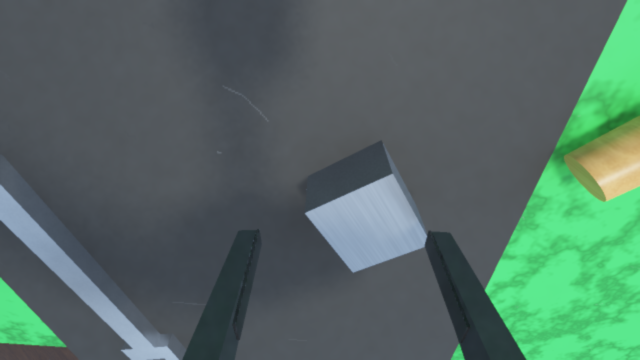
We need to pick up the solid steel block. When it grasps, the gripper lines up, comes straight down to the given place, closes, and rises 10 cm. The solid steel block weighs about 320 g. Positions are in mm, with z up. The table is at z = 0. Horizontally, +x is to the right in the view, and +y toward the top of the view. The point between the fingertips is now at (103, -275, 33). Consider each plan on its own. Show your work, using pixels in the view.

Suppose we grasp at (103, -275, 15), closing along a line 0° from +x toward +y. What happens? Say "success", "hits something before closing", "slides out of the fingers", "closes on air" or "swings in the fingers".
Open fingertips: (268, 206) and (414, 207)
Their height above the table: 15 mm
Way in: a finger hits the solid steel block at (419, 231).
Answer: hits something before closing

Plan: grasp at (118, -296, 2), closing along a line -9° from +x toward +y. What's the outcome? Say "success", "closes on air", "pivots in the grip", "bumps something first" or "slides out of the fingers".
Open fingertips: (305, 213) and (428, 229)
Their height above the table: 2 mm
Way in: clear.
The fingers overlap it by 24 mm from their tips.
They meet a corner or a slope.
That's too steep for friction to hold.
Answer: slides out of the fingers

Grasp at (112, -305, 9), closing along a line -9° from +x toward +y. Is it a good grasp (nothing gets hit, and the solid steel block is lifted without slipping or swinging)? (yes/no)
Open fingertips: (294, 235) and (417, 250)
Their height above the table: 9 mm
Way in: clear.
The fingers overlap it by 18 mm from their tips.
They meet a corner or a slope.
That's too steep for friction to hold.
Answer: no

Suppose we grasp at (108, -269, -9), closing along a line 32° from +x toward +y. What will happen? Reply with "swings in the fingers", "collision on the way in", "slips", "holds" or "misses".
Open fingertips: (297, 192) and (412, 134)
Their height above the table: -9 mm
Way in: a finger hits the table at (413, 135).
Answer: collision on the way in

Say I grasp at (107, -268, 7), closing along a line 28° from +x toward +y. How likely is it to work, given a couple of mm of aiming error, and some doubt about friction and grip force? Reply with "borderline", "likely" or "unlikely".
Open fingertips: (288, 209) and (420, 154)
Their height above the table: 7 mm
Way in: clear.
The fingers overlap it by 19 mm from their tips.
Width at the pads: 37 mm
Once gripped, the pads press on it head-on.
Weight: about 320 g
Center of mass: (366, 208), 12 mm horizontally from the middle of where it's gripped
The pads can hold that.
Answer: likely
